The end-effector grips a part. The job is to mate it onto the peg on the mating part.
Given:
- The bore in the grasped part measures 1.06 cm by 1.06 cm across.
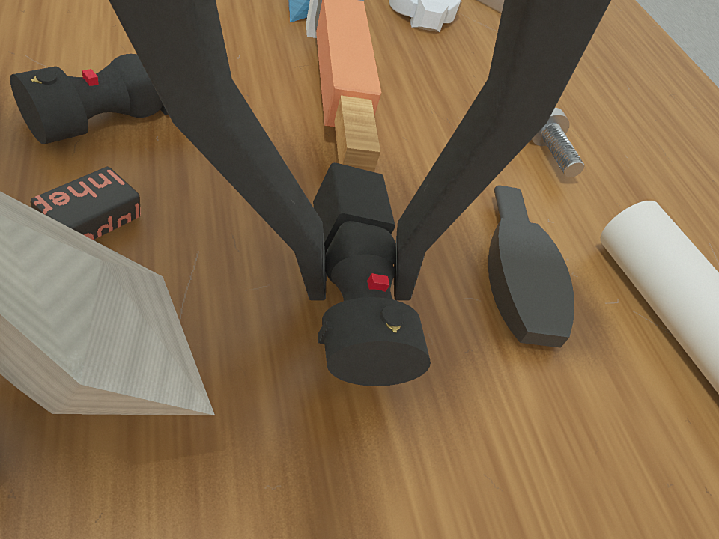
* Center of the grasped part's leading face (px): (347, 188)
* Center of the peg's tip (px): (360, 163)
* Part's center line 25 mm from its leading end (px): (359, 251)
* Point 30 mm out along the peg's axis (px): (370, 235)
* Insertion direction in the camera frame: [-0.09, -0.76, 0.64]
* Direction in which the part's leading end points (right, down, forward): [-0.13, -0.74, 0.66]
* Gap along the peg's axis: 12.4 mm
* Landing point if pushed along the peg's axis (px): (344, 160)
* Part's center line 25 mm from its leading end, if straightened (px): (355, 253)
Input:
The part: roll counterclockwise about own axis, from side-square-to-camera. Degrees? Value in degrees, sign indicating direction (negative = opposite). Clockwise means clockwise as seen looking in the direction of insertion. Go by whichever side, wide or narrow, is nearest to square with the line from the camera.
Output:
-30
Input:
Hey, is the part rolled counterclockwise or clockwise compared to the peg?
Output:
Clockwise
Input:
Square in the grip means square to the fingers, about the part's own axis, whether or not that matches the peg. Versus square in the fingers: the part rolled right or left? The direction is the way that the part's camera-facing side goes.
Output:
Right
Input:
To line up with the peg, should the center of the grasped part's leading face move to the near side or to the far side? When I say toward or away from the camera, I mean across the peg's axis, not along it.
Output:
Far side
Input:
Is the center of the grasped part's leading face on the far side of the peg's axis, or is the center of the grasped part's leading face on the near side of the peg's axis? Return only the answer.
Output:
Near side
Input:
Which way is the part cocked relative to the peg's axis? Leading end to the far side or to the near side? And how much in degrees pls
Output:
Far side, 1 deg
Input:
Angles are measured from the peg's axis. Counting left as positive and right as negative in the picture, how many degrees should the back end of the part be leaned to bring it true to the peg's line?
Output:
2°
